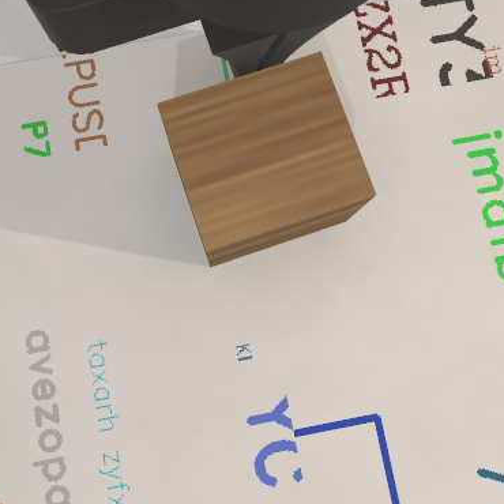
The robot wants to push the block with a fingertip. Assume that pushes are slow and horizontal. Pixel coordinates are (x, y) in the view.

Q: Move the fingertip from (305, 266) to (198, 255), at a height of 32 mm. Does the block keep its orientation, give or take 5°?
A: No.

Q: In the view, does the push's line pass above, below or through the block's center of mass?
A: Below it

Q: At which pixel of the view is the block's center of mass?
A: (261, 168)
